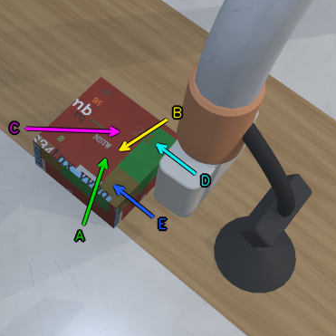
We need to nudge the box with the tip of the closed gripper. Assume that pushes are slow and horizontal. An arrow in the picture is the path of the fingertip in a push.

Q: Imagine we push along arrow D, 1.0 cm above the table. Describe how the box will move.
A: It slides, and turns counterclockwise by about 15° (seen from above).
